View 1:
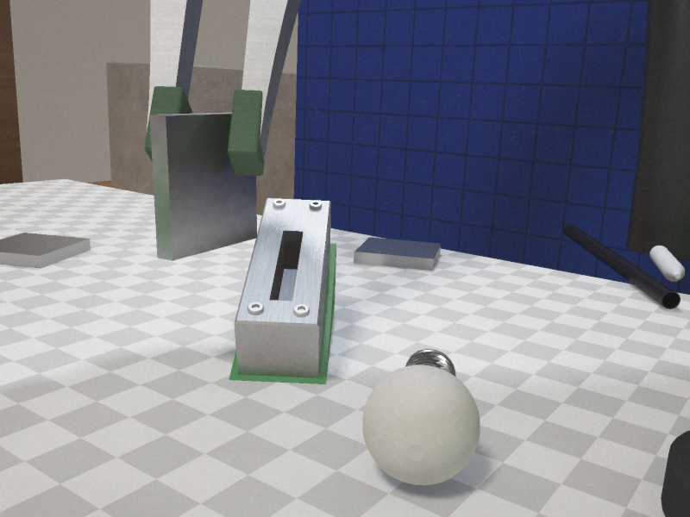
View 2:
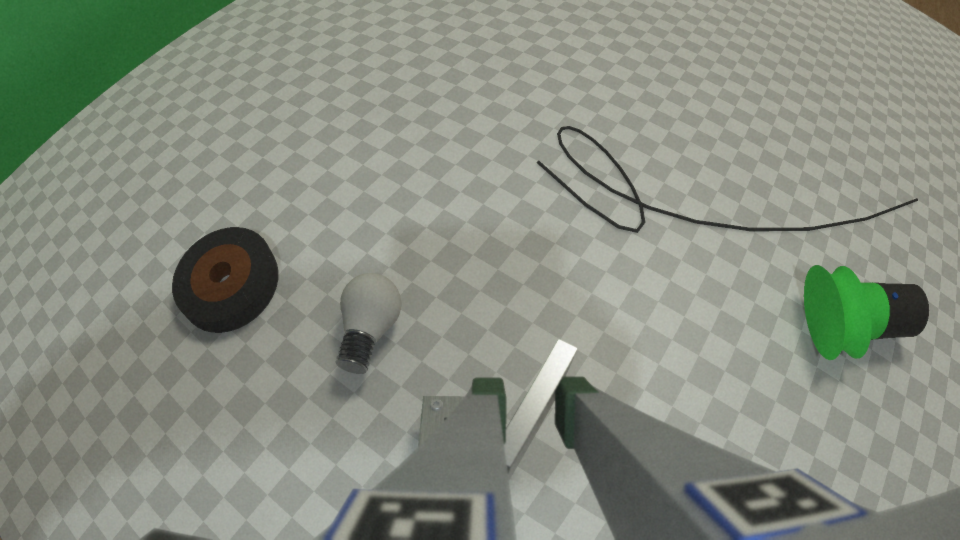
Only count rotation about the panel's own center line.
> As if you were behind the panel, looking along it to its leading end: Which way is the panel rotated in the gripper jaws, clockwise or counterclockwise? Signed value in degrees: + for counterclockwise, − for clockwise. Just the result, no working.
-30.3
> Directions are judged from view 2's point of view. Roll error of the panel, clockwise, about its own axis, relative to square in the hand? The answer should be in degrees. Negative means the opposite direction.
30.3
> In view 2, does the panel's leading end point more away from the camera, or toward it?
away
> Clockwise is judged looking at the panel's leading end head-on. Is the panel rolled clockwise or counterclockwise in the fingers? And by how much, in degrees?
30.3° counterclockwise
